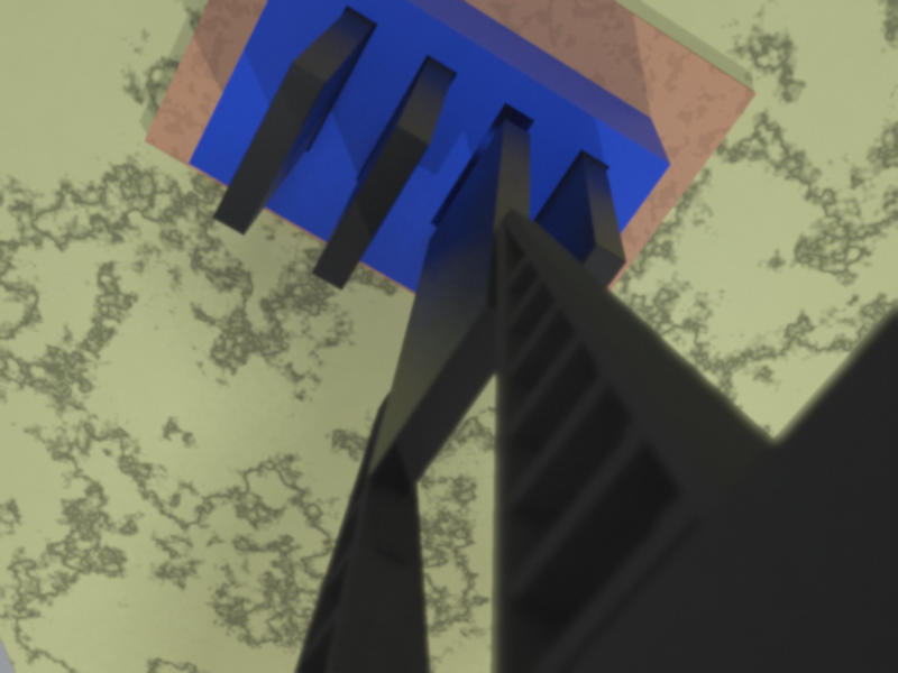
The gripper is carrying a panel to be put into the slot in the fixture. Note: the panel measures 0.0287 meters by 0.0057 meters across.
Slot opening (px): [481, 173]
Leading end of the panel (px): [478, 188]
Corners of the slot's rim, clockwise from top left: [505, 102], [534, 120], [458, 239], [429, 223]
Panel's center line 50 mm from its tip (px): [462, 289]
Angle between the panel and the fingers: 5.7°
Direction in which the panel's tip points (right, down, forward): [0.08, -0.44, 0.90]
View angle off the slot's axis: 17.2°
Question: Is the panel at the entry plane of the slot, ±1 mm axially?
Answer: No
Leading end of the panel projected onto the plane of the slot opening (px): [480, 173]
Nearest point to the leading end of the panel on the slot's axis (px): [478, 188]
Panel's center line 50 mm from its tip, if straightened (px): [462, 290]
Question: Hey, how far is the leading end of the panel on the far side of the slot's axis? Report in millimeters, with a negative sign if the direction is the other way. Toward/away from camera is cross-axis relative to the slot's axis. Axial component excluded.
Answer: 0.0
